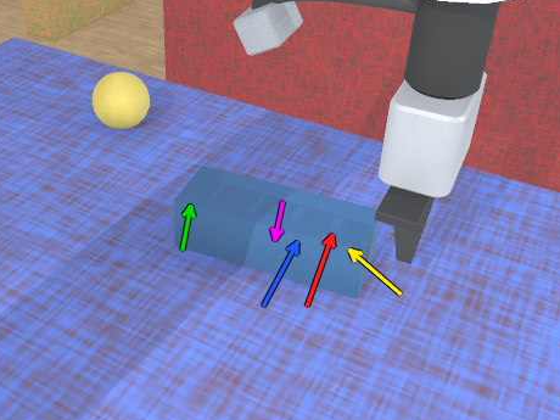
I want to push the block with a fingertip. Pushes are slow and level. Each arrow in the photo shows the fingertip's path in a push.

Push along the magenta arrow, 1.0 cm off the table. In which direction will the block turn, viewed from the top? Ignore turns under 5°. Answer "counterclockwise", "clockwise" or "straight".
straight

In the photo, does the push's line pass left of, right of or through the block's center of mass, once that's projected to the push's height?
Through it

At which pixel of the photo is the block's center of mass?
[275, 228]

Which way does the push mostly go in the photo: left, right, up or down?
down

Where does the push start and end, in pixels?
From [282, 202] to [275, 239]
